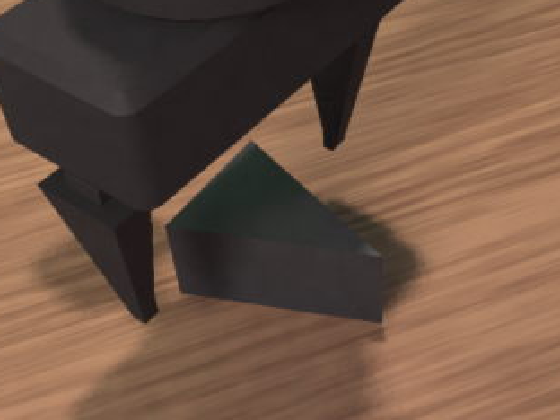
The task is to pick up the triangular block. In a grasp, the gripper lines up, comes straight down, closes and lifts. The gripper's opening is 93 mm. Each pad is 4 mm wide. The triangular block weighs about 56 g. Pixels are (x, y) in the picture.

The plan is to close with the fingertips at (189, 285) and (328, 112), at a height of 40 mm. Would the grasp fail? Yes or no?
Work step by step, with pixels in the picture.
Way in: clear.
Between the pads: nothing. They close 4 mm short of it.
Answer: Yes
